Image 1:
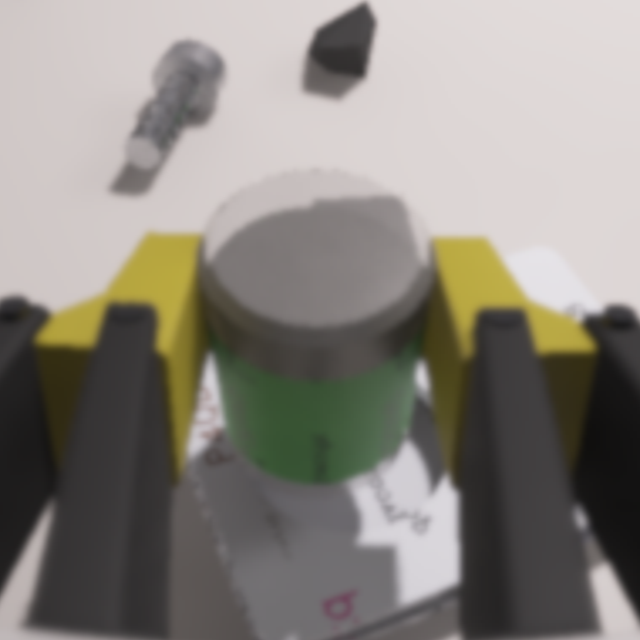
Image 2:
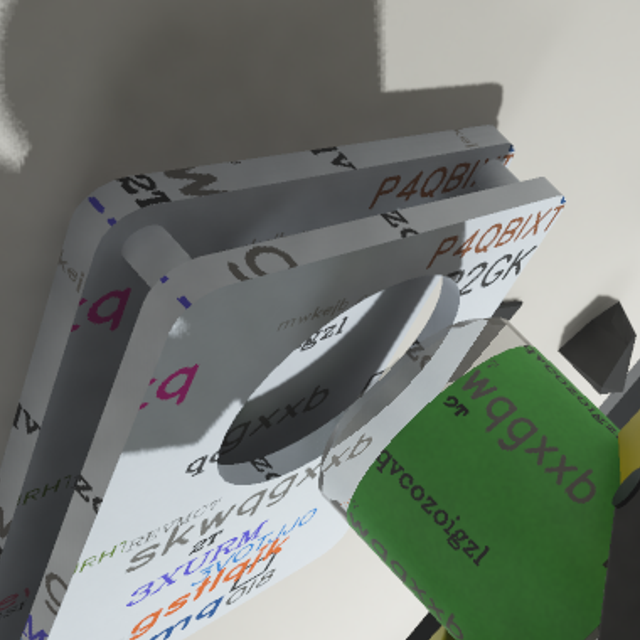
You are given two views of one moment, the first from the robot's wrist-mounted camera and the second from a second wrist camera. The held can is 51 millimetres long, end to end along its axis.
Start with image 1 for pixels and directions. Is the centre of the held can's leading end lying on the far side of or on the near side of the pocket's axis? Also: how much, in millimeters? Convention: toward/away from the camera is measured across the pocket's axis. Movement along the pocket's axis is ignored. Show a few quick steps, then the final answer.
Image 1: leading end at [316, 421], pocket at [346, 437]
Image 2: leading end at [411, 400], pocket at [347, 382]
Let g be the gap along the axis, d the offset away from image 1's camera, and s the offset to the right in image 1
s ≈ -6.1 mm
In image 1 it looks 2.4 mm out along the axis: 0.52 g + 0.85 d + 0.03 s = 2.4
In image 2 it looks 7.5 mm out along the axis: 0.94 g + 0.32 d + 0.11 s = 7.5
Solving: g = 9.7 mm, d = -2.9 mm
Final answer: 2.9 mm to the near side
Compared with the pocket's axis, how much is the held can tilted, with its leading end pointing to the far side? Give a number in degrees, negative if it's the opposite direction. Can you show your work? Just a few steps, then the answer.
Leading end at [316, 421]
50 mm back along its center line: [316, 244]
If it were straight, that would be at [330, 236]
The difference has a component of 9.1 px to the near side
At about 4.89 px/mm, that's 9.1 / 4.89 = 1.9 mm
Its tail end leans asin(1.9 / 50) = 2° that way, so its leading end points to the far side
Final answer: 2
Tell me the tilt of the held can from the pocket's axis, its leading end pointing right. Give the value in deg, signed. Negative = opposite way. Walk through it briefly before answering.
Leading end at [316, 421]
50 mm back along its center line: [316, 244]
If it were straight, that would be at [330, 236]
The difference has a component of 12.5 px left
At about 6.92 px/mm, that's 12.5 / 6.92 = 1.8 mm
Its tail end leans asin(1.8 / 50) = 2° that way, so its leading end points right
Final answer: 2
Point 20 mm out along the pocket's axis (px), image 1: [353, 381]
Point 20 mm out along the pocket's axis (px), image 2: [439, 483]
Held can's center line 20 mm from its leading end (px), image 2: [510, 501]
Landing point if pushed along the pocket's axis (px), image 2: [366, 351]
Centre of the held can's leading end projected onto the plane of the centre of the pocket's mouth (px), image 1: [314, 446]
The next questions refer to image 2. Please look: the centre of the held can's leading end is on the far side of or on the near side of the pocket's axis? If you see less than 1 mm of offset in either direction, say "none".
Near side
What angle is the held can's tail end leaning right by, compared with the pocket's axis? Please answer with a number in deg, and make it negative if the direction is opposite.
1
